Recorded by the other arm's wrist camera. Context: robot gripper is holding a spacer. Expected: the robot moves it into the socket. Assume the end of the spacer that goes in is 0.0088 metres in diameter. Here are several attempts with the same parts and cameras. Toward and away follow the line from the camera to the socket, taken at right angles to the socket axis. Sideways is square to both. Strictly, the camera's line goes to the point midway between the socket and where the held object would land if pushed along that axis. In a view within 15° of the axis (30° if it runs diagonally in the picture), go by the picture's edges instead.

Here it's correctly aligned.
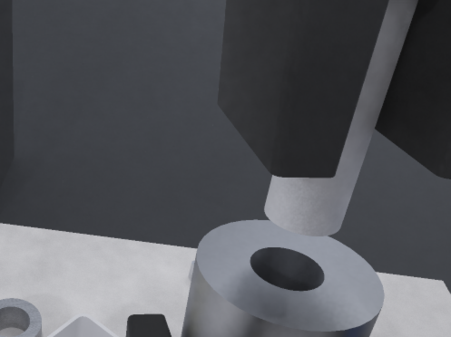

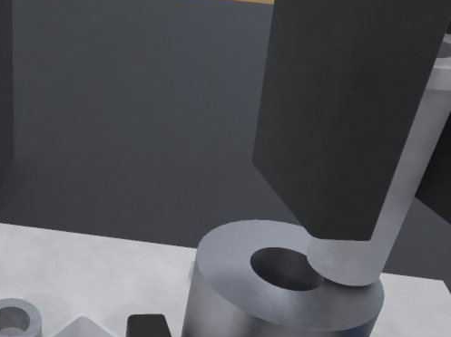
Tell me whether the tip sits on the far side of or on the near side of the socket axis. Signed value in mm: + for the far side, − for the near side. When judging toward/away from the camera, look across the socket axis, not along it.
3.8
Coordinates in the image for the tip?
(343, 261)
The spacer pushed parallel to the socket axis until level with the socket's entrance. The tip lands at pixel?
(340, 268)
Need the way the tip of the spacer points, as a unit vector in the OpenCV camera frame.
[-0.01, 0.81, 0.58]

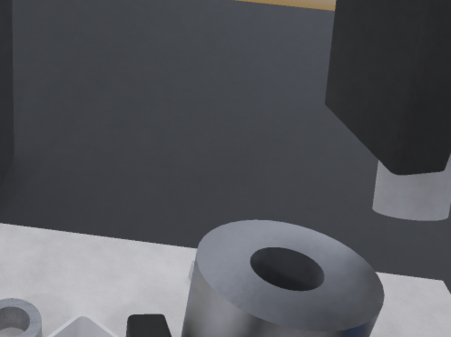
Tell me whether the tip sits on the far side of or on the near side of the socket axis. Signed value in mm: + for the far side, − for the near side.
15.0
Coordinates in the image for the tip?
(409, 211)
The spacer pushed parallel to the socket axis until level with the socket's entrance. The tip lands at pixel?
(396, 242)
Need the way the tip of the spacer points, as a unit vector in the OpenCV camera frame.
[0.01, 0.97, 0.25]

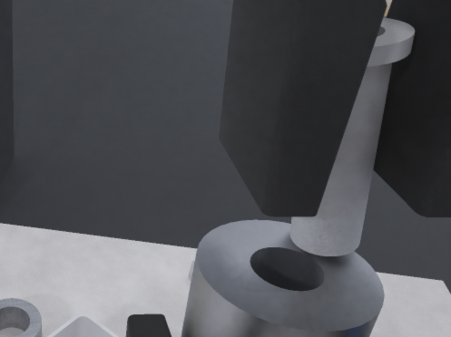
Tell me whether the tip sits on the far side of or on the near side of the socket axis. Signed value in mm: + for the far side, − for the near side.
8.8
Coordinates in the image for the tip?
(324, 236)
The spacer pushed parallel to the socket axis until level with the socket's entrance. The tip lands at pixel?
(322, 241)
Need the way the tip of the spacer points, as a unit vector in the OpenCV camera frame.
[0.12, 0.84, 0.53]
